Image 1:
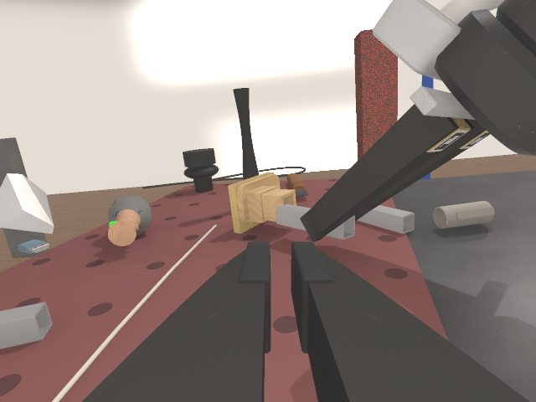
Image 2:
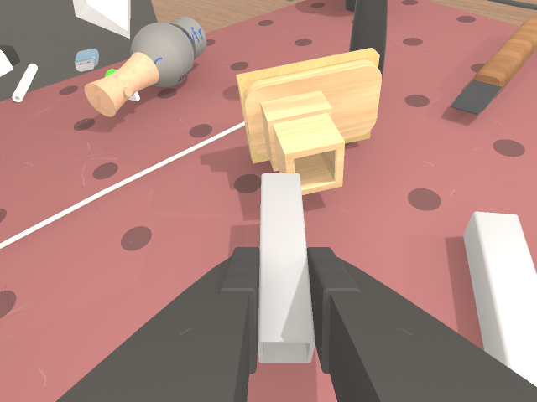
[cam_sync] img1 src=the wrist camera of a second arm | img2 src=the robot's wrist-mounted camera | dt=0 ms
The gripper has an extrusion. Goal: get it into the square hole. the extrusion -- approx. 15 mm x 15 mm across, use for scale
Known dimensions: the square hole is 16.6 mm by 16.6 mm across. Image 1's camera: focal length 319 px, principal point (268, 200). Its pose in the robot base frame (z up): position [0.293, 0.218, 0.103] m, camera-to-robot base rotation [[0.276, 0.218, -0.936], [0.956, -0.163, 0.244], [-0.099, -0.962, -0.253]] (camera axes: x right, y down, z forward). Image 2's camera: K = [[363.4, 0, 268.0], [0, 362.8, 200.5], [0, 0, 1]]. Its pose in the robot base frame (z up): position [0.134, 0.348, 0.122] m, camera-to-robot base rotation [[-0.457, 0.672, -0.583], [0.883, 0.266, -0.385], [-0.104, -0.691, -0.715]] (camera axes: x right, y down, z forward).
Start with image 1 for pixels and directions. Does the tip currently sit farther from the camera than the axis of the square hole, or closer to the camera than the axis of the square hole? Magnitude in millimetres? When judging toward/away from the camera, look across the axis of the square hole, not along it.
closer, 13.4 mm
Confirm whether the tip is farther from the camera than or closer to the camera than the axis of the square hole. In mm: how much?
closer, 13.4 mm
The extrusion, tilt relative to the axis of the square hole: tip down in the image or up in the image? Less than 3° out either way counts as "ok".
up
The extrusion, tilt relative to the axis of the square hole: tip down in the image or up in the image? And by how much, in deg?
up, 4°
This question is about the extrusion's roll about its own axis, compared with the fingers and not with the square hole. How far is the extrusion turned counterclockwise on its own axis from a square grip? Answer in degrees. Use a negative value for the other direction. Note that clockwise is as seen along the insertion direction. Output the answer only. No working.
0
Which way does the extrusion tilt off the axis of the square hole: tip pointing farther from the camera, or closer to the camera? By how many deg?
farther, 11°
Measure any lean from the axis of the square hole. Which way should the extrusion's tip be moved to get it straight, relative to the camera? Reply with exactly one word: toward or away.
toward
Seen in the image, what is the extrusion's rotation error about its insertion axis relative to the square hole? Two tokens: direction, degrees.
clockwise 6
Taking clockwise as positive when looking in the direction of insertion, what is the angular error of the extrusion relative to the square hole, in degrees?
6°
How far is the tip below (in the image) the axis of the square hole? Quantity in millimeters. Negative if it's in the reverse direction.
+7.6
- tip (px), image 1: (282, 213)
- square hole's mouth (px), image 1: (289, 205)
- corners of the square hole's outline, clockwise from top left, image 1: (283, 199), (293, 194), (294, 212), (285, 217)
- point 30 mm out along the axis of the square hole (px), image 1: (320, 208)
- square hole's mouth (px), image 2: (315, 171)
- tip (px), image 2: (280, 187)
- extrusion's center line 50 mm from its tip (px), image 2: (284, 301)
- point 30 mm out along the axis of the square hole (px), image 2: (341, 226)
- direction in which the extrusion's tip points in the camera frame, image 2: [0.00, -0.72, 0.70]
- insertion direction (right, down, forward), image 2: [-0.21, -0.69, 0.69]
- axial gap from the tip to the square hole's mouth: 1.8 mm
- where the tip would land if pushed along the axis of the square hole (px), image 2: (279, 184)
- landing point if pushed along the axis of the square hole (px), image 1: (280, 213)
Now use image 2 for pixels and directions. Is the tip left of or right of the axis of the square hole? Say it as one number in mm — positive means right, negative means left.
-15.4
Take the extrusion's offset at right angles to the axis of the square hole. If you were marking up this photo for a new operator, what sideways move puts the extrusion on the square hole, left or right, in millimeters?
Right, 15.4 mm
